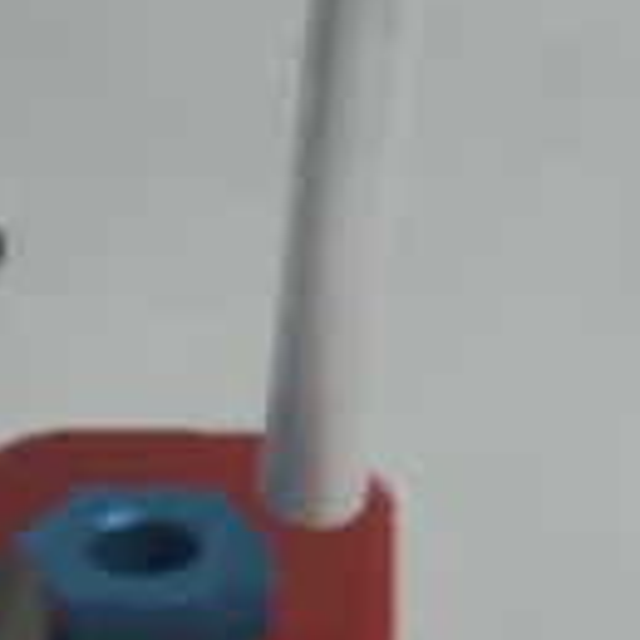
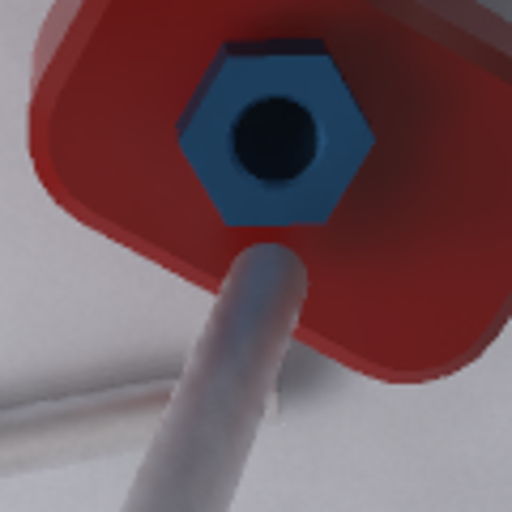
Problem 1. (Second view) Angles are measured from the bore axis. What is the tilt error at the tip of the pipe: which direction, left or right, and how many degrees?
Right, 10°
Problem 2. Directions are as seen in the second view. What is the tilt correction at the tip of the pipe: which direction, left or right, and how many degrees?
Left, 10°
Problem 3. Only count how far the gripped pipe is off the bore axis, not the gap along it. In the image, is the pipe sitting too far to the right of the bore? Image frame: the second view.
No
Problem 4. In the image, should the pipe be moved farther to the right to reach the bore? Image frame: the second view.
Yes
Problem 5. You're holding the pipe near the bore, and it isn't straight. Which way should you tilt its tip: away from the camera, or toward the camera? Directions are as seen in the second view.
toward
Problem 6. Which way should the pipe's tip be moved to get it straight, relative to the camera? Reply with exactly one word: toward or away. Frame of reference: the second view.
toward
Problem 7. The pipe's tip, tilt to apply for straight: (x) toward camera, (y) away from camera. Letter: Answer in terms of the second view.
x
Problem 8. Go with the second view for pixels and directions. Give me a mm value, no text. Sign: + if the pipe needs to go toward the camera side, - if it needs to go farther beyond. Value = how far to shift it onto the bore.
11
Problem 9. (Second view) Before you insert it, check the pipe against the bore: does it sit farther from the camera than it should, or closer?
Farther
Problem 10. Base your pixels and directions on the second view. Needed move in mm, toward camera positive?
11 mm
